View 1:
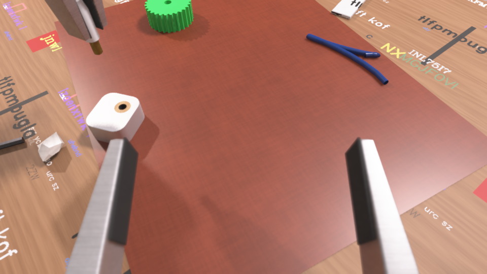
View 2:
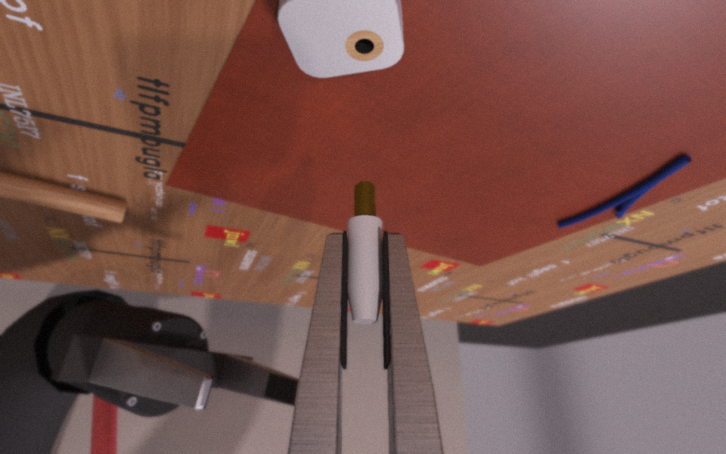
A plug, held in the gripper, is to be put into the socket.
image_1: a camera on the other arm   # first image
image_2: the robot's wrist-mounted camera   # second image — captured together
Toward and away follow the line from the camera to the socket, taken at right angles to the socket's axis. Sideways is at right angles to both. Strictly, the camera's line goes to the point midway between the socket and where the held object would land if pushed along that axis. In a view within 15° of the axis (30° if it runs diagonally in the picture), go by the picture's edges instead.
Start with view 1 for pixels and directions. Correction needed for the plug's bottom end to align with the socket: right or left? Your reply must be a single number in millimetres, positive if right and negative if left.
0.0

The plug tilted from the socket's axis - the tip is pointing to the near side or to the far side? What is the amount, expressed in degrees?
0 degrees
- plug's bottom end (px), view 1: (98, 53)
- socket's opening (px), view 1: (122, 106)
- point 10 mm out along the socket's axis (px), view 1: (118, 97)
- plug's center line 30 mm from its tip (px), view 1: (79, 9)
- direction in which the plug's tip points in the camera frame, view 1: [0.02, 0.62, 0.79]
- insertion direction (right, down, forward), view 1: [0.02, 0.62, 0.79]
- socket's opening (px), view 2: (364, 46)
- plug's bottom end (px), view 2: (364, 184)
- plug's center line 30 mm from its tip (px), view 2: (365, 296)
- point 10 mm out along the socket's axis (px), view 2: (364, 70)
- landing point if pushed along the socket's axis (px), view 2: (364, 46)
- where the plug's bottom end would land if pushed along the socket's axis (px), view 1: (122, 107)
